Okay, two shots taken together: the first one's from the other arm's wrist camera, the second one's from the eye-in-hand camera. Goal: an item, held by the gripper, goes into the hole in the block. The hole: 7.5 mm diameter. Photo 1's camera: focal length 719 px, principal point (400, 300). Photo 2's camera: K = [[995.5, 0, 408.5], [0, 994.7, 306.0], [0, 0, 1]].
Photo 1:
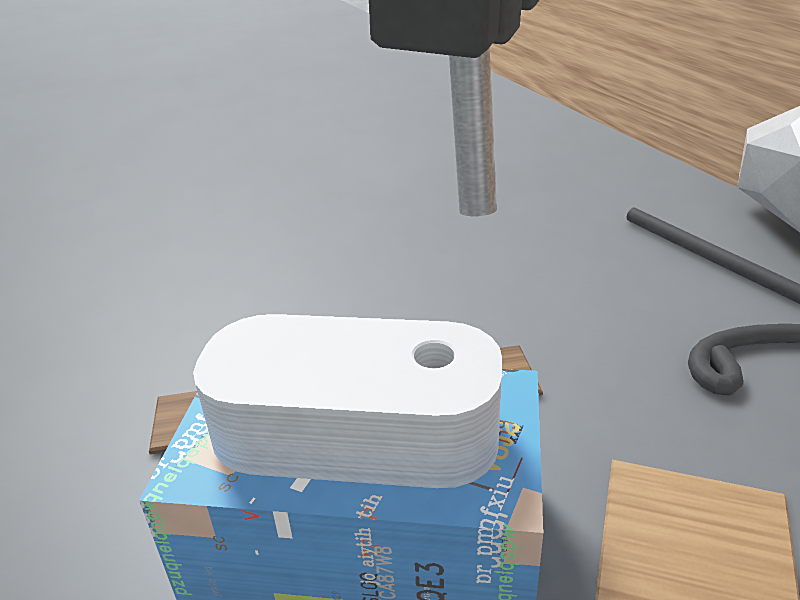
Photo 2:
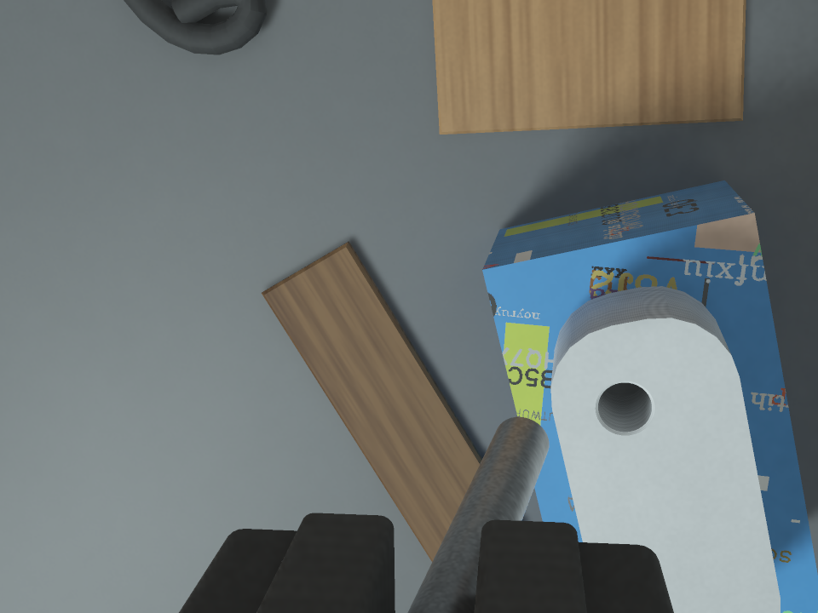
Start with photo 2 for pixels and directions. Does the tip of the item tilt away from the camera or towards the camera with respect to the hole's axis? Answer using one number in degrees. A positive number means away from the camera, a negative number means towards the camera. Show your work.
Tip at (521, 441)
30 mm back along its center line: (454, 596)
If it were straight, that would be at (501, 570)
The difference has a component of 32.5 px away from the camera
At about 9.63 px/mm, that's 32.5 / 9.63 = 3.4 mm
Its back end leans asin(3.4 / 30) = 7° that way, so its tip points towards the camera
So: -7

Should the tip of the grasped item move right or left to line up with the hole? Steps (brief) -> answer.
Tip at (521, 441), hole at (624, 408)
Gap along the axis ≈ 23.3 mm
Pushed straight in, it lands at (531, 376)
Its miss has a component of 93.7 px left
Scale that way ≈ 7.17 px/mm
Offset = 93.7 / 7.17 = 13.1 mm
So: Right

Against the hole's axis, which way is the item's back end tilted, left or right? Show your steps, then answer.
Tip at (521, 441)
30 mm back along its center line: (454, 596)
If it were straight, that would be at (501, 570)
The difference has a component of 47.9 px left
At about 10.82 px/mm, that's 47.9 / 10.82 = 4.4 mm
Its back end leans asin(4.4 / 30) = 8° that way, so its tip points right
So: Left

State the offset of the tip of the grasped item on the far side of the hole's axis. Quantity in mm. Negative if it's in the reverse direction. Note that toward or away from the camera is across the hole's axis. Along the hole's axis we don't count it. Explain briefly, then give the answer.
Photo 2: tip at (521, 441), hole at (624, 408)
Photo 1: tip at (478, 210), hole at (434, 353)
Let g be the gap along the axis, d the offset away from photo 2's camera, and s the offset to the right in photo 2
s ≈ -13.1 mm
In photo 2 it looks 3.0 mm out along the axis: 0.36 g + 0.92 d + 0.12 s = 3.0
In photo 1 it looks 25.0 mm out along the axis: 0.78 g + 0.2 d - 0.59 s = 25.0
Solving: g = 23.2 mm, d = -4.1 mm
So: -4.1
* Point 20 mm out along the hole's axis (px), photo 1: (432, 259)
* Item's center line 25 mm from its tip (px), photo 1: (469, 62)
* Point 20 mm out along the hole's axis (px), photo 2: (631, 467)
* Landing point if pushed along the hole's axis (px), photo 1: (476, 317)

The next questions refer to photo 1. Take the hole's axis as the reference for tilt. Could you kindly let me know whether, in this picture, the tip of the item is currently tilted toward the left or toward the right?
The tip is tilted toward the right.

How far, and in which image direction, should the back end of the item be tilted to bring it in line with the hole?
4° to the right
